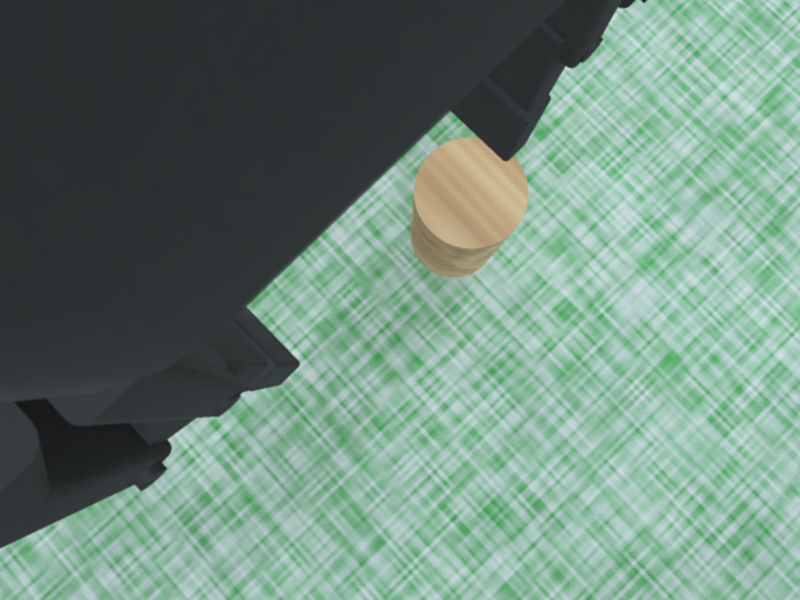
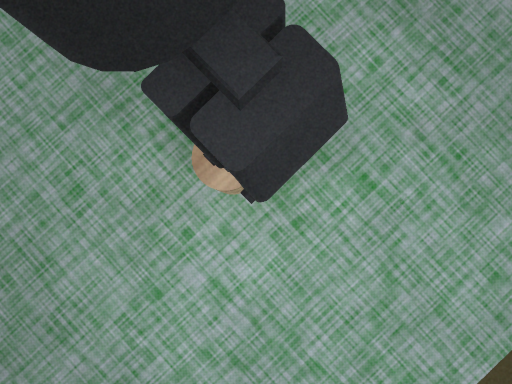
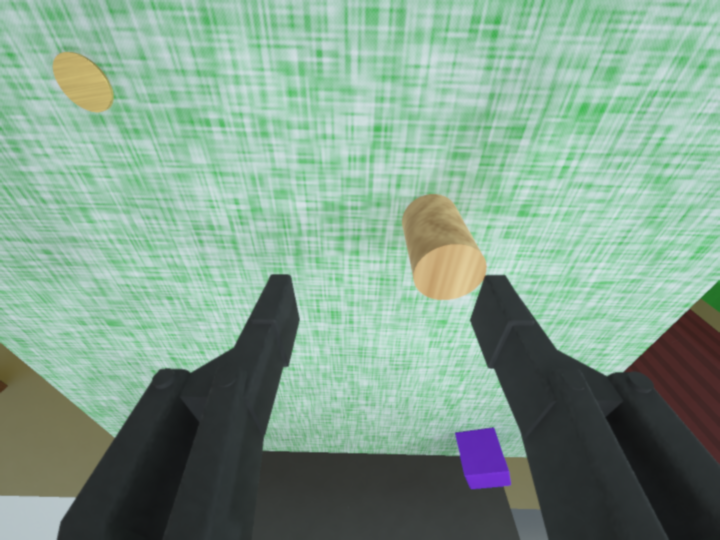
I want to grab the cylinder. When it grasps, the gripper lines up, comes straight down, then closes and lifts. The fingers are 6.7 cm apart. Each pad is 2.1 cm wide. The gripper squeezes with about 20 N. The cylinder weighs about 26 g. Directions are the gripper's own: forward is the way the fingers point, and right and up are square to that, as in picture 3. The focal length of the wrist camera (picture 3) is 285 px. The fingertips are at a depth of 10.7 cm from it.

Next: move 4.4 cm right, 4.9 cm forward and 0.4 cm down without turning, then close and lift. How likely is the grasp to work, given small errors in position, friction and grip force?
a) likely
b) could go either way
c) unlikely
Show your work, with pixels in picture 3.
Open fingertips: [401, 238] and [532, 238]
Their height above the table: 2.7 cm
Way in: clear.
The fingers overlap it by 2.5 cm from their tips.
Width at the pads: 3.2 cm
Once gripped, the pads press on it head-on.
Weight: about 26 g
Center of mass: [438, 243], 0.4 cm horizontally from the middle of where it's gripped
The pads can hold that.
Answer: a

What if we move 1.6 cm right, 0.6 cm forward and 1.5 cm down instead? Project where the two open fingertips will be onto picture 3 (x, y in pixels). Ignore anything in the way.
[341, 314] and [501, 315]

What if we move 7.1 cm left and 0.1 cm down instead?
[110, 300] and [285, 301]

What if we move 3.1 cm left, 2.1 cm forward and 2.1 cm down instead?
[246, 299] and [385, 299]

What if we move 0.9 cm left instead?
[271, 298] and [451, 298]

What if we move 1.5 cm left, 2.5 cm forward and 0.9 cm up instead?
[269, 241] and [427, 241]

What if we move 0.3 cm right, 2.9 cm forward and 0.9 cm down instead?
[316, 270] and [458, 270]

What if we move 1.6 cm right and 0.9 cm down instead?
[339, 315] and [510, 315]

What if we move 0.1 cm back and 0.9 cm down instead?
[299, 317] and [471, 318]
